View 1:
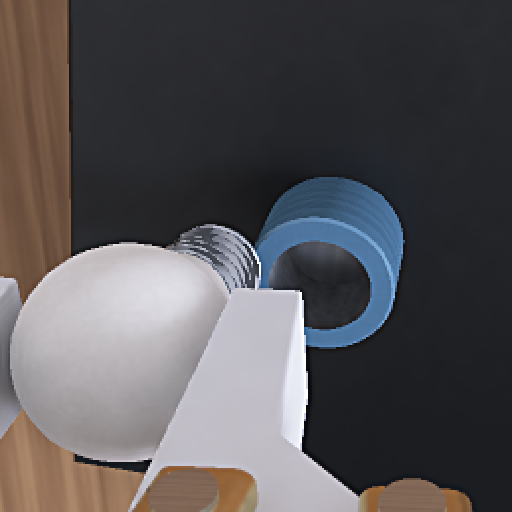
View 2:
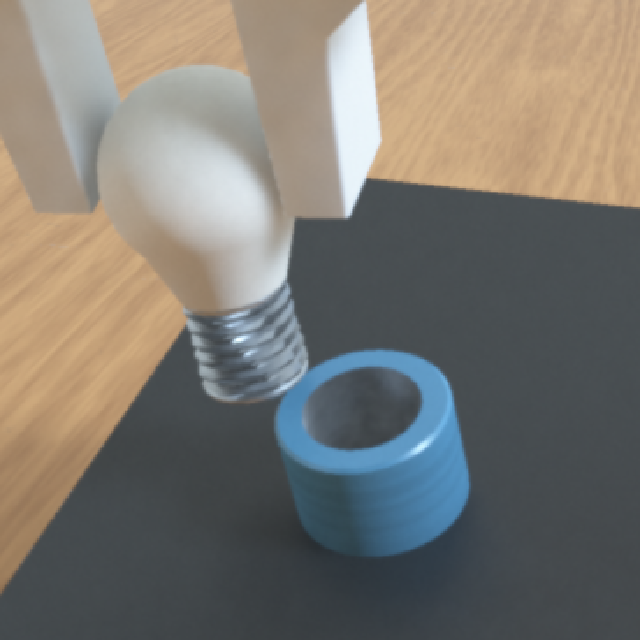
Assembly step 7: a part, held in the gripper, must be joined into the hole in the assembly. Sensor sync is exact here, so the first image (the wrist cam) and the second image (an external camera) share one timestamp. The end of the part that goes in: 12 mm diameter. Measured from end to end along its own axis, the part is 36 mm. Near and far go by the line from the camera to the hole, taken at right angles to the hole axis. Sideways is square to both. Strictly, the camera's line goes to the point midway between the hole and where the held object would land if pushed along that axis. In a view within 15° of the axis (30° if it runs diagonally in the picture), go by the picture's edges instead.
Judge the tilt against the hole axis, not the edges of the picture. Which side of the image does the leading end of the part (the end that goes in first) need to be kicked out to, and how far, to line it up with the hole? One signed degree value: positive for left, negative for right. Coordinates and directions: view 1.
8°

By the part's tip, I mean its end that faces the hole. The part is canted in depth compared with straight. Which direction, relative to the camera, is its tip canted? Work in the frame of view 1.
Away from the camera

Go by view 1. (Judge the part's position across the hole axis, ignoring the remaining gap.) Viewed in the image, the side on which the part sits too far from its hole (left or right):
Left

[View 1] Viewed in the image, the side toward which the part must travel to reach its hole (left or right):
Right
